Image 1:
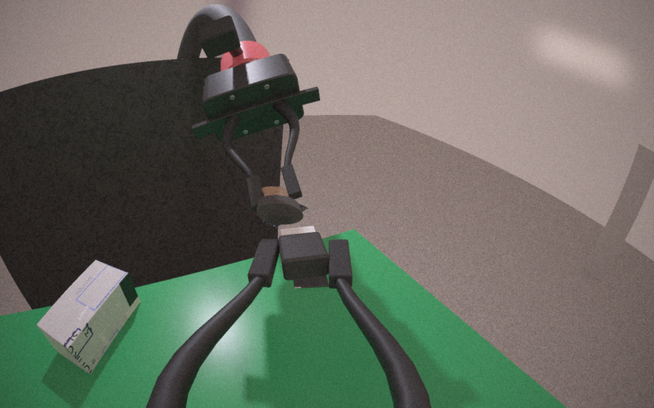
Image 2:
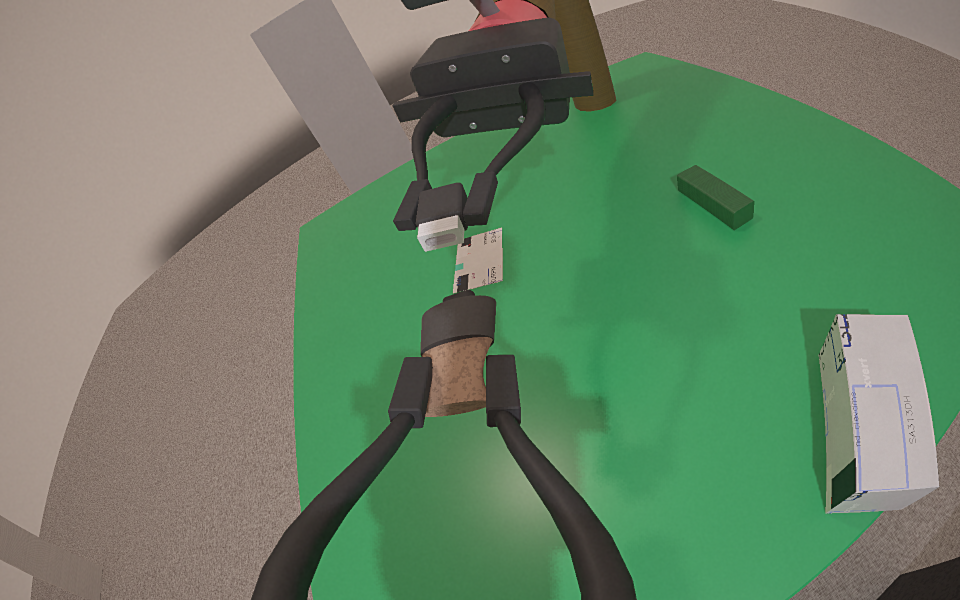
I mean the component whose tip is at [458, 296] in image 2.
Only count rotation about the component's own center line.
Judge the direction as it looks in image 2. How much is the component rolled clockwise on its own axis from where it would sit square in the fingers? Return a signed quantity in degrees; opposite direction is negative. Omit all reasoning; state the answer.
-26
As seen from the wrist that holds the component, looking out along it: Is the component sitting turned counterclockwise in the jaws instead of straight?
Yes
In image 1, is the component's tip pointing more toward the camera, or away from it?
Toward
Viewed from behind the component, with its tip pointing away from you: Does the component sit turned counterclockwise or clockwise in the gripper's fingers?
Counterclockwise
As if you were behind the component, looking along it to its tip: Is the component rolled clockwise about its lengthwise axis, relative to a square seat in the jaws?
No
